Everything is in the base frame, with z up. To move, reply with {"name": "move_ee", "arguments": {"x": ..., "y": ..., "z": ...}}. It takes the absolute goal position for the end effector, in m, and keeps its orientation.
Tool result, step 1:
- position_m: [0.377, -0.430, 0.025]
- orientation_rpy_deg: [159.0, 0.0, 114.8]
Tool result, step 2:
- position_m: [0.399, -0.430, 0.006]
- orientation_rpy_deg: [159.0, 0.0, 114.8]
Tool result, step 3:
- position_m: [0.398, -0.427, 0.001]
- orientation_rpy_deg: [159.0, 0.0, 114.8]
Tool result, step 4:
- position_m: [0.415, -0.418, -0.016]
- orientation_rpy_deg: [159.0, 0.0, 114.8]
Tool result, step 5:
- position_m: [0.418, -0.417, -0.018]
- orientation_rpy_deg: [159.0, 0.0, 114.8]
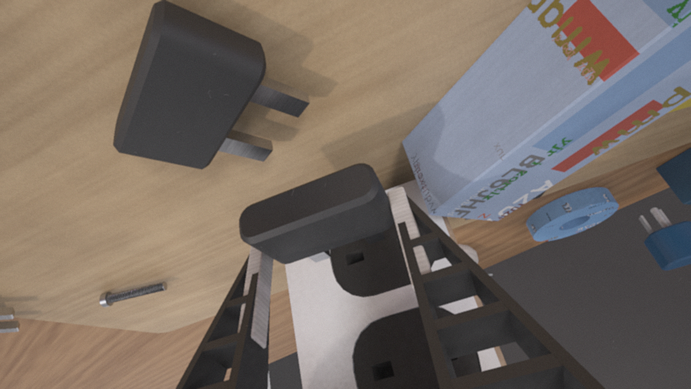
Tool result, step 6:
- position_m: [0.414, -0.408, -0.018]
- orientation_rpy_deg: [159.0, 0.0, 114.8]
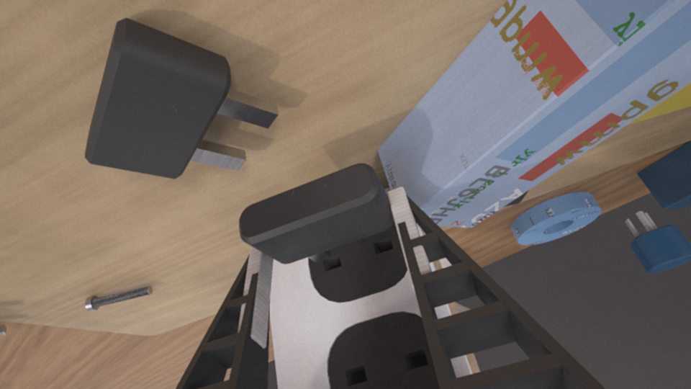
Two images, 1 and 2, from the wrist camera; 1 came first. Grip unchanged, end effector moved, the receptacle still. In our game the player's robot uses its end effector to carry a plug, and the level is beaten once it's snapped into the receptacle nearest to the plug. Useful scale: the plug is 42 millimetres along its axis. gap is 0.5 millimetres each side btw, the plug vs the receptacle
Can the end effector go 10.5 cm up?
{"name": "move_ee", "arguments": {"x": 0.414, "y": -0.408, "z": 0.087}}

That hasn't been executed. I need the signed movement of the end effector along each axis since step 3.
[0.016, 0.019, -0.019]
